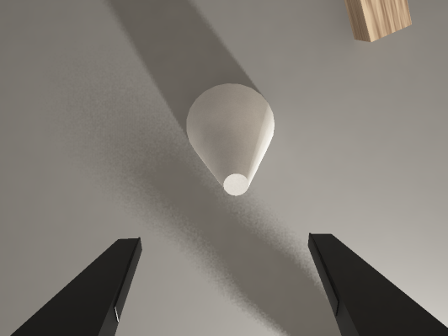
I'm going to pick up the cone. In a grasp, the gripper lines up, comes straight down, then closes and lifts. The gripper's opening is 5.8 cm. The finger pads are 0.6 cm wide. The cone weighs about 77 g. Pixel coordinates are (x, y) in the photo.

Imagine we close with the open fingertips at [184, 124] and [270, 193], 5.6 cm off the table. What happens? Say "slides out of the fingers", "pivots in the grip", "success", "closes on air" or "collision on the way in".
success
